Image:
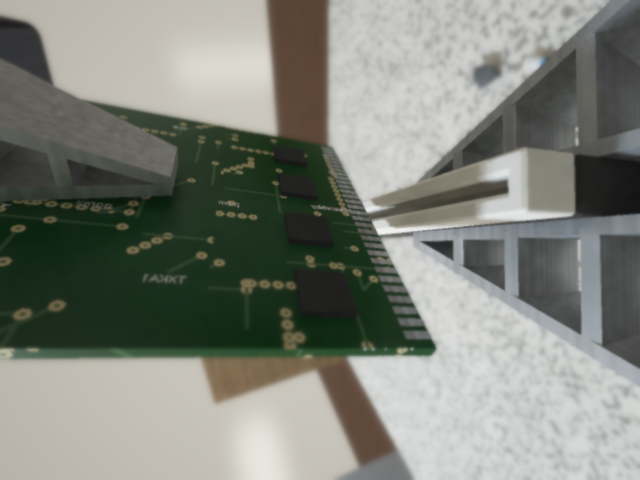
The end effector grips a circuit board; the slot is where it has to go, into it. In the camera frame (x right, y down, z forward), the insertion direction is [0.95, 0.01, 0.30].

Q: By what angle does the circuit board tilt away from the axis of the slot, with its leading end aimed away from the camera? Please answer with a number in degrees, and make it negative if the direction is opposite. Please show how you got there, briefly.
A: If it were straight, the circuit board would be seen about 65° from end-on
It's seen about 66° from end-on
Its back end leans 66 - 65 = 1° further from the camera, so its leading end points nearer to the camera
Answer: -1

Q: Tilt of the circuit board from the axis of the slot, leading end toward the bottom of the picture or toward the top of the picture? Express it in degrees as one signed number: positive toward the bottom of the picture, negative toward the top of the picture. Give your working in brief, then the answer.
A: Leading end at (365,213)
30 mm back along its center line: (205,193)
If it were straight, that would be at (204,207)
The difference has a component of 14.4 px toward the top of the picture
At about 5.89 px/mm, that's 14.4 / 5.89 = 2.4 mm
Its back end leans asin(2.4 / 30) = 5° that way, so its leading end points toward the bottom of the picture
Answer: 5

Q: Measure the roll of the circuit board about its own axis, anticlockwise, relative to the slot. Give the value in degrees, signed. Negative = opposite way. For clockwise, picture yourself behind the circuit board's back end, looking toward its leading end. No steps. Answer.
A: -40

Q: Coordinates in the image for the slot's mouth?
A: (373,213)

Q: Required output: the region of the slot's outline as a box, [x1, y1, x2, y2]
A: [325, 175, 499, 228]

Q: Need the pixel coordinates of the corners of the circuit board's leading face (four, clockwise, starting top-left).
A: (334,148), (435,341), (429,348), (332,153)

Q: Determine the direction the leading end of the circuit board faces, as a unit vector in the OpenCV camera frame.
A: [0.95, 0.10, 0.29]

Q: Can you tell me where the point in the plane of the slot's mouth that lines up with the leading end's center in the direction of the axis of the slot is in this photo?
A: (374,214)

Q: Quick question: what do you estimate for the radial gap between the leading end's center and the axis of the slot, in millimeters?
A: 0.1 mm
